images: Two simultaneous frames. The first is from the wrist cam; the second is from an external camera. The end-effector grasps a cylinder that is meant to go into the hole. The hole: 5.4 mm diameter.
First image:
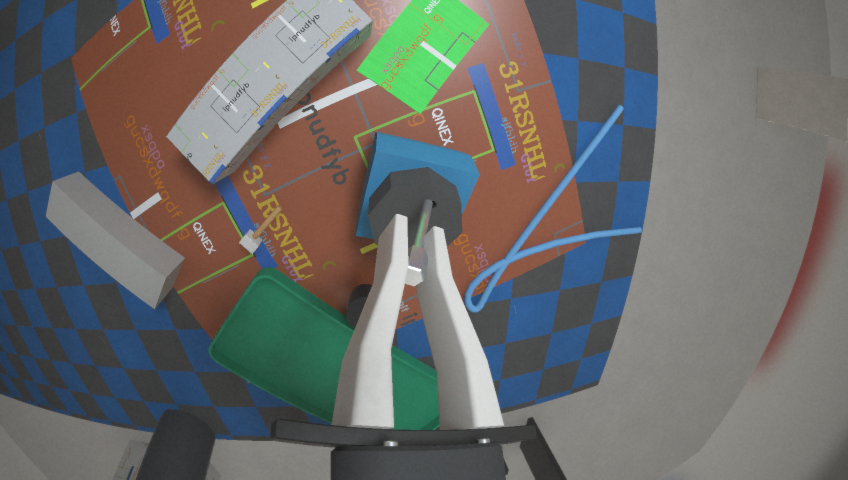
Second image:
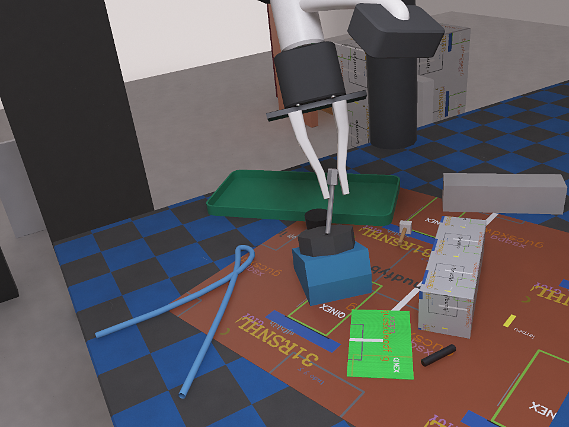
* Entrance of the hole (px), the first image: [431, 205]
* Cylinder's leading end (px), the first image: [427, 203]
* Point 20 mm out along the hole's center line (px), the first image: [435, 227]
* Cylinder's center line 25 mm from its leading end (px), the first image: [422, 227]
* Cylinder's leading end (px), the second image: [327, 232]
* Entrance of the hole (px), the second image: [324, 234]
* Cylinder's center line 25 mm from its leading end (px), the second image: [330, 207]
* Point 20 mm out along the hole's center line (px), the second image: [321, 214]
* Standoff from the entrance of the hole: 1.7 mm
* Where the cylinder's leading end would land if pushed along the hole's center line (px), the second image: [328, 234]
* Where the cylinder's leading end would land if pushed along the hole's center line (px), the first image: [427, 201]

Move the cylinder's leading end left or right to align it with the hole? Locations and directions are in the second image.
Left
